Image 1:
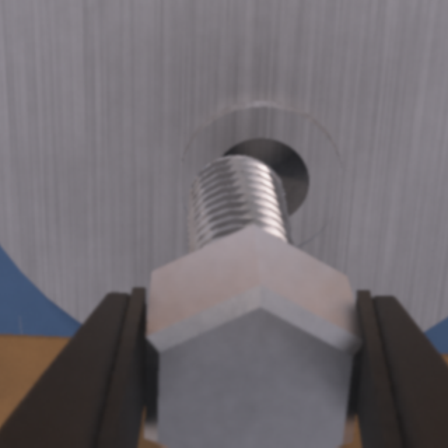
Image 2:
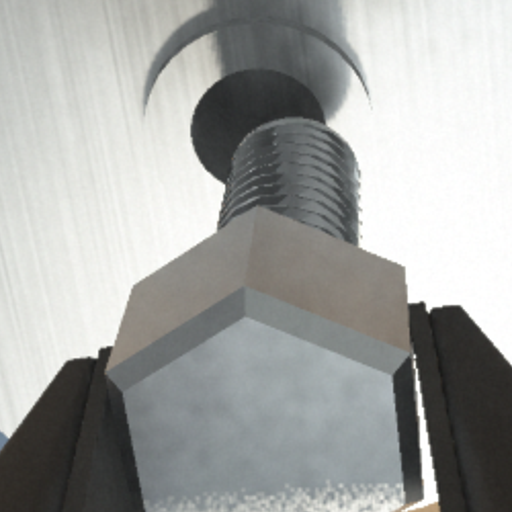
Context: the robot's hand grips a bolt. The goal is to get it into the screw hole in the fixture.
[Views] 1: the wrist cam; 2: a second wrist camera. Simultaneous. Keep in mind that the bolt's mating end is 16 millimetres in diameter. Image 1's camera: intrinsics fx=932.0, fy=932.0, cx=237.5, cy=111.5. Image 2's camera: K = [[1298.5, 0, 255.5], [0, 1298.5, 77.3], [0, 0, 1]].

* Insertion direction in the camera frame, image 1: [0.02, -0.37, 0.93]
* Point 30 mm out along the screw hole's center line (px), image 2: [253, 250]
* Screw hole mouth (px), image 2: [258, 132]
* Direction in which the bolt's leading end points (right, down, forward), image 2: [0.08, -0.37, 0.93]
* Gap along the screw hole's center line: 9.8 mm
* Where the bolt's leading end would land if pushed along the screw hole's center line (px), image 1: [237, 171]

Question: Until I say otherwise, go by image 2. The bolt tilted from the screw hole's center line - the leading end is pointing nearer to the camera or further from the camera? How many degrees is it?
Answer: 0°

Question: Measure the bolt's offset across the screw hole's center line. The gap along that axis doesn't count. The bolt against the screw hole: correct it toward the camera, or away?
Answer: toward the camera

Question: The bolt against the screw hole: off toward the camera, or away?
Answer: away
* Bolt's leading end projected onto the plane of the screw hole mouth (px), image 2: [294, 141]
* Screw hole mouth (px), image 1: [261, 182]
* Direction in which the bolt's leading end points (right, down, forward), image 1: [-0.04, -0.37, 0.93]
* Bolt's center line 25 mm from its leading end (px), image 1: [243, 278]

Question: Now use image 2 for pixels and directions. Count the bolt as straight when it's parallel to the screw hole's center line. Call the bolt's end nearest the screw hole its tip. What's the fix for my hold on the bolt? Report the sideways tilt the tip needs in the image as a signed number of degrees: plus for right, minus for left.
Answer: -3°

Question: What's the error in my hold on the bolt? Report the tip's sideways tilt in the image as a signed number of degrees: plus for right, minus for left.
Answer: 3°
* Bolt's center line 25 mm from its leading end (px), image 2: [283, 285]
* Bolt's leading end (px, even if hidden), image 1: [236, 196]
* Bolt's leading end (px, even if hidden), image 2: [295, 175]
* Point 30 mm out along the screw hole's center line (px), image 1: [262, 272]

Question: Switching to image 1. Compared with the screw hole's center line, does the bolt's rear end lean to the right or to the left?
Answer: Right

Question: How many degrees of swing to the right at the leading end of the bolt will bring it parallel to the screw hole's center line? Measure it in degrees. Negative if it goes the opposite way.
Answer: 3
